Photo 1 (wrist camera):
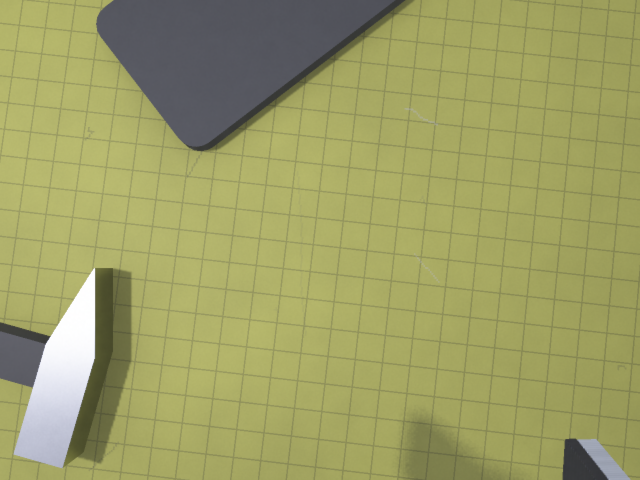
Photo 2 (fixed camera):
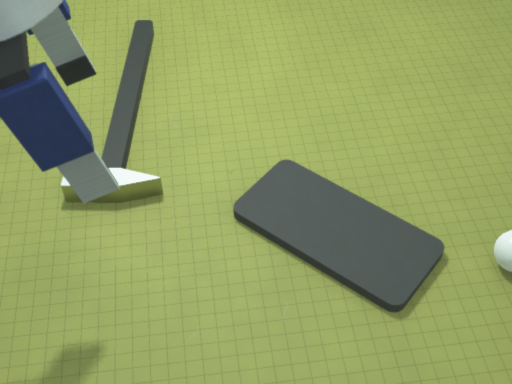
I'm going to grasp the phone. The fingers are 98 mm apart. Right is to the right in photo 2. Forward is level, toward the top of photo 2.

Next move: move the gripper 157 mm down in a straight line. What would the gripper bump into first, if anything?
The table
